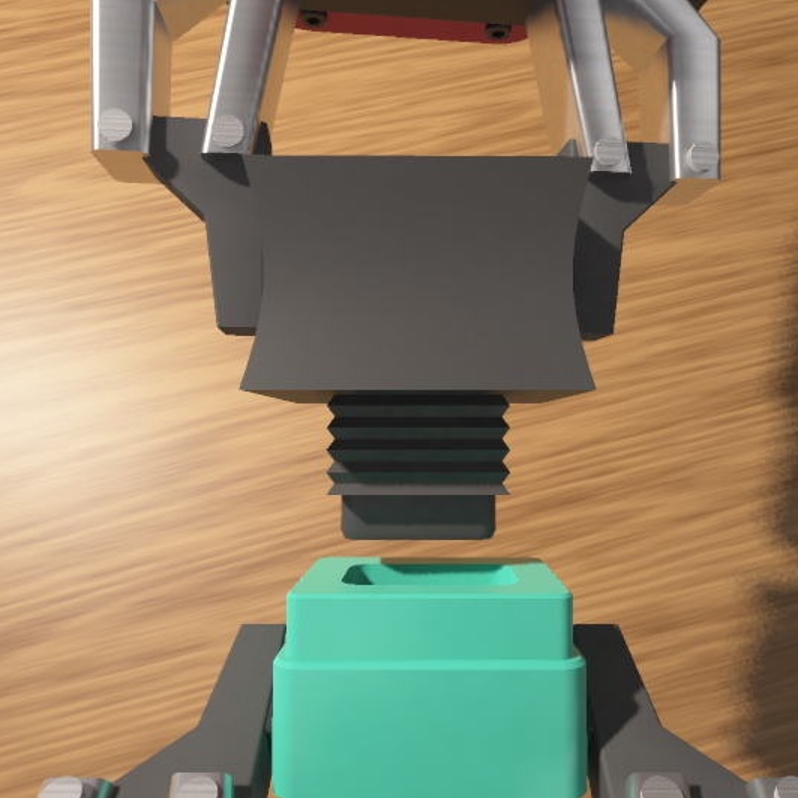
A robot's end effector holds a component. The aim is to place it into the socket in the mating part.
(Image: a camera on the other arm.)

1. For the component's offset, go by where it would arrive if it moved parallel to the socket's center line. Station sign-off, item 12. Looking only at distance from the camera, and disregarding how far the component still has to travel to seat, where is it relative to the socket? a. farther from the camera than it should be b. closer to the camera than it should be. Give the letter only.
a

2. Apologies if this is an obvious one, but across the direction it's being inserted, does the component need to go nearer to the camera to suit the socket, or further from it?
nearer

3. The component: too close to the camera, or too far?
Too far

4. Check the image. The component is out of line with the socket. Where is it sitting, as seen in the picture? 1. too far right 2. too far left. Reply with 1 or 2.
2

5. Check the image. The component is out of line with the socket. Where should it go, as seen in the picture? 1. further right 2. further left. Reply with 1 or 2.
1
